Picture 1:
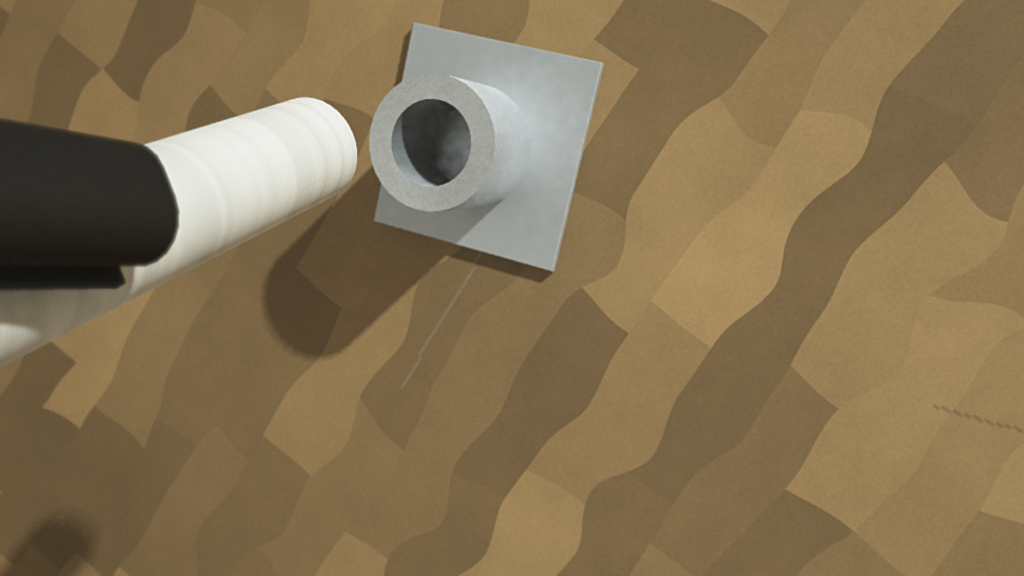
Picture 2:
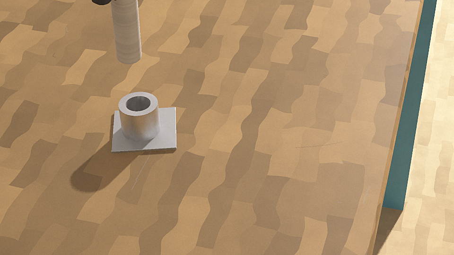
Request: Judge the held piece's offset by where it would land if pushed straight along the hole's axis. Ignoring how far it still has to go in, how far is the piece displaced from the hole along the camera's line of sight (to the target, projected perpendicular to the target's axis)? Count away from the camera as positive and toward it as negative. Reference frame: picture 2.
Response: -2 mm

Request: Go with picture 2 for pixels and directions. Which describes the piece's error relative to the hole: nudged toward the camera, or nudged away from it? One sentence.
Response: It's nudged toward the camera.

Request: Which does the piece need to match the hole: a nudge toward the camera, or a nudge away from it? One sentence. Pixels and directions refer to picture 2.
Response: It needs a nudge away from the camera.

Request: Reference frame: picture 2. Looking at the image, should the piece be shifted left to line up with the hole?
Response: No

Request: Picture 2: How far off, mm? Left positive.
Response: 2 mm

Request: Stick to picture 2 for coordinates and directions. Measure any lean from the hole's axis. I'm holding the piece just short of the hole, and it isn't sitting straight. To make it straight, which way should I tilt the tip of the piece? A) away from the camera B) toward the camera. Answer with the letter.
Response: B

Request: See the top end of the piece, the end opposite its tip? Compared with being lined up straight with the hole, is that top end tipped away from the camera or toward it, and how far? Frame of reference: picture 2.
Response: Toward the camera, 13 degrees.
